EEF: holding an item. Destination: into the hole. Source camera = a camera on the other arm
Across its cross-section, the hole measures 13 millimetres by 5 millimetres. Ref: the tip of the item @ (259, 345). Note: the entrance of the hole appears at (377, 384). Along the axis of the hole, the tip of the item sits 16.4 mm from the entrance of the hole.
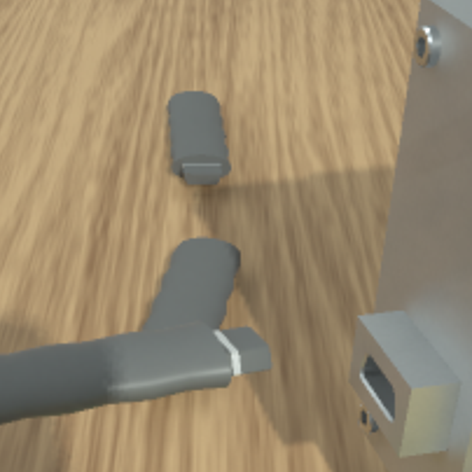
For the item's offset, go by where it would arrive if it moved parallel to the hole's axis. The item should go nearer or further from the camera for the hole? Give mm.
Nearer, 5.0 mm.
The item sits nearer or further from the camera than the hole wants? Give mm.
Further, 5.0 mm.
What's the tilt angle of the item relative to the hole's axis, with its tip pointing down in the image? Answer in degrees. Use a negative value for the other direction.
-2
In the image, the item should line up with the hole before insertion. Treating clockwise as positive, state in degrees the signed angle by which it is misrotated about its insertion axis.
-11°
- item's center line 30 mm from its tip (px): (68, 377)
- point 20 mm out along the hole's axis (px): (253, 401)
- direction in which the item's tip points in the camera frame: [0.96, -0.17, 0.24]
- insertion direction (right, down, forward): [0.97, -0.13, 0.21]
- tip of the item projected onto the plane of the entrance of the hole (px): (358, 333)
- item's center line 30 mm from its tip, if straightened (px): (66, 369)
